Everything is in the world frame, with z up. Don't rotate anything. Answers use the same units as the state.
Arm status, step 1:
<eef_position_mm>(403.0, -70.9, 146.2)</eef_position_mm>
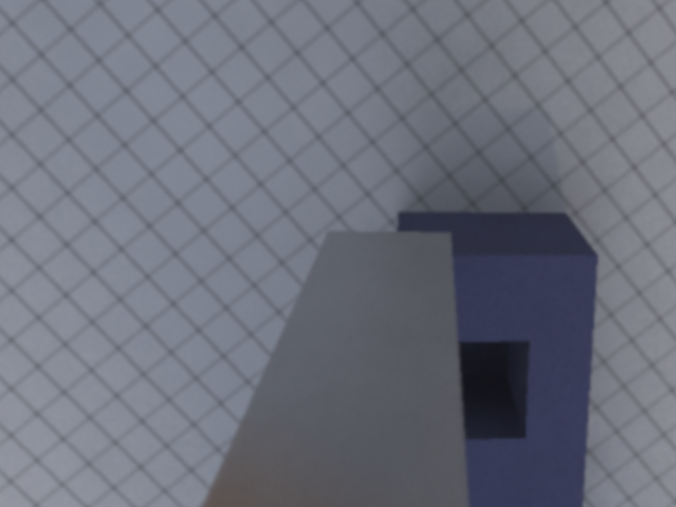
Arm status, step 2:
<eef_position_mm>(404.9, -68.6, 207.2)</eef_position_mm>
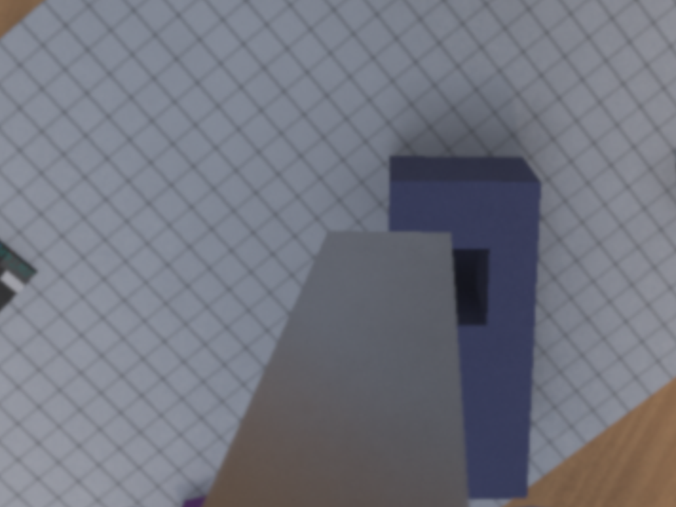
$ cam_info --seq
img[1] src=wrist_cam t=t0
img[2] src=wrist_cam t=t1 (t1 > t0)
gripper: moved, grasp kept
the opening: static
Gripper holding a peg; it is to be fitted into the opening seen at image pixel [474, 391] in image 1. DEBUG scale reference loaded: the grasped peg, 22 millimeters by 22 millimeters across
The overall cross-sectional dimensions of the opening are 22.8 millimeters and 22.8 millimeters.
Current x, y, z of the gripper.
(404.9, -68.6, 207.2)
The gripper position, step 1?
(403.0, -70.9, 146.2)
